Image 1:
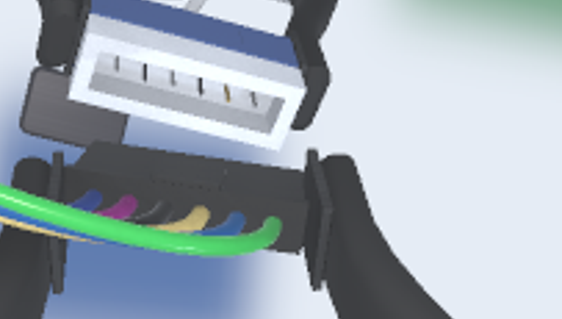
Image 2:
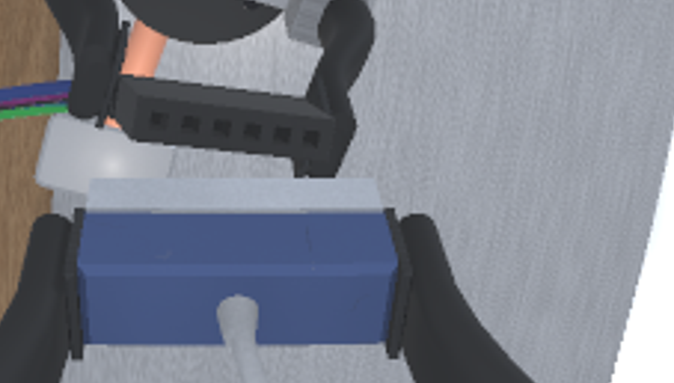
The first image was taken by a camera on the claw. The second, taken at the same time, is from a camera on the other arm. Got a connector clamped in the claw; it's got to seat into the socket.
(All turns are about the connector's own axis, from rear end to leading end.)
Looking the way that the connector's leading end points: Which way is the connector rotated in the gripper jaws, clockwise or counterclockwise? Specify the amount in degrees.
Clockwise, 6°
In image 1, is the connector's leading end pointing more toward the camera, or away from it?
Away
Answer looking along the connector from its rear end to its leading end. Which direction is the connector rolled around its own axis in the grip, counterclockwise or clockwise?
Clockwise
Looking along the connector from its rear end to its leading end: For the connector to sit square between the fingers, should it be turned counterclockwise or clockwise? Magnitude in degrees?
Counterclockwise, 6°
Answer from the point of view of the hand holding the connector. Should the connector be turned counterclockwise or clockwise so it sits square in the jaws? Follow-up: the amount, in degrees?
Counterclockwise, 6°
